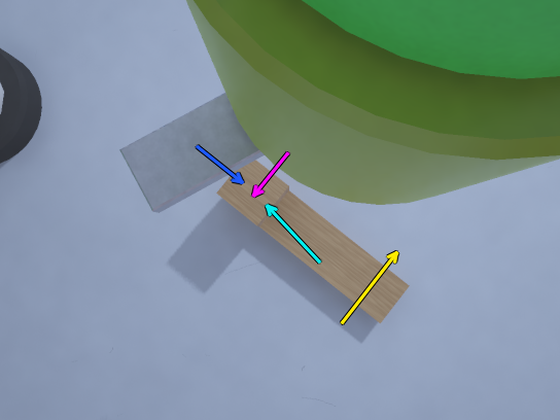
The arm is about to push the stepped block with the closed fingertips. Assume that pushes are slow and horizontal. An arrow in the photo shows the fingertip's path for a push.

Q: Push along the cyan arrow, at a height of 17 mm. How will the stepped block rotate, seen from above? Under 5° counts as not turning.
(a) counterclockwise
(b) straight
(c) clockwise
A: b
